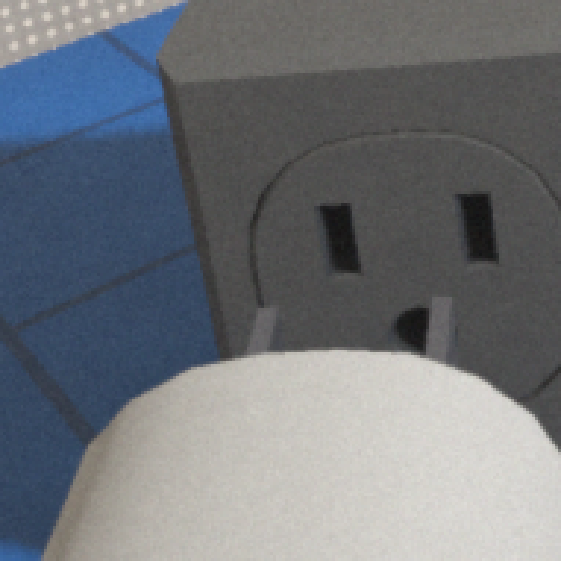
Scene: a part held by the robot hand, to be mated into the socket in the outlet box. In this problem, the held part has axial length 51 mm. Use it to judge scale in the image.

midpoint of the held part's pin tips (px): [367, 391]
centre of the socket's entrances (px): [415, 284]
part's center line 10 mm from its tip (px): [351, 486]
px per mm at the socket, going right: 10.9
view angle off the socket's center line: 36°
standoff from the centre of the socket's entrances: 24.1 mm
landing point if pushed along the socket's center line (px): [406, 214]
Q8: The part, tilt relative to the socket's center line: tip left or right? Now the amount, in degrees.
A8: left, 2°
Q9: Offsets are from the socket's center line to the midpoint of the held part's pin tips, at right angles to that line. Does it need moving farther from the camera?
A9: Yes.
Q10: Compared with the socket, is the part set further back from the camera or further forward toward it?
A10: Further forward
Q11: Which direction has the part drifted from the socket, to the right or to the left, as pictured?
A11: It has drifted to the left.
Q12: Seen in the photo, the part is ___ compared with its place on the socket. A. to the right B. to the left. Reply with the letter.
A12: B
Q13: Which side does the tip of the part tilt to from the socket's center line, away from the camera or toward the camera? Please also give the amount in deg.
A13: away, 1°
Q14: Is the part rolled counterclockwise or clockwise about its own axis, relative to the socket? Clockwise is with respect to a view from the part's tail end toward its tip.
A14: clockwise
